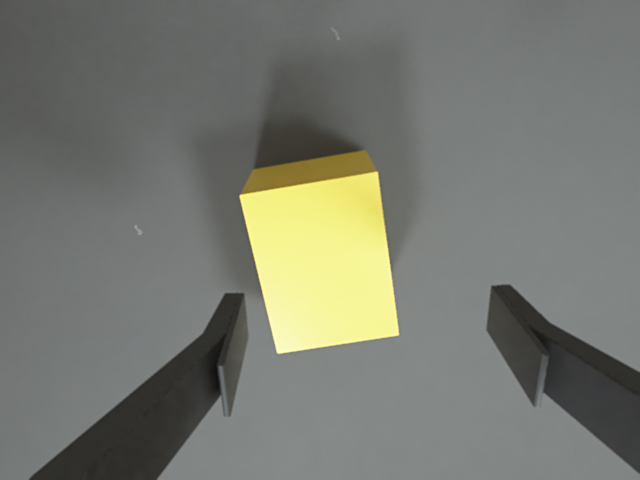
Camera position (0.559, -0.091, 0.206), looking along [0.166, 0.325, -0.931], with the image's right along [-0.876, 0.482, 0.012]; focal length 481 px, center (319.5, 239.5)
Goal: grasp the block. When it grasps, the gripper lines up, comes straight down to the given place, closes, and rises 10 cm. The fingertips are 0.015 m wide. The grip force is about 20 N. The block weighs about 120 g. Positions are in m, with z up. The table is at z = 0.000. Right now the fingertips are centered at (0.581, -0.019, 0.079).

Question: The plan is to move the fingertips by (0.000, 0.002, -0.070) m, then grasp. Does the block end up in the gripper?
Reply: No
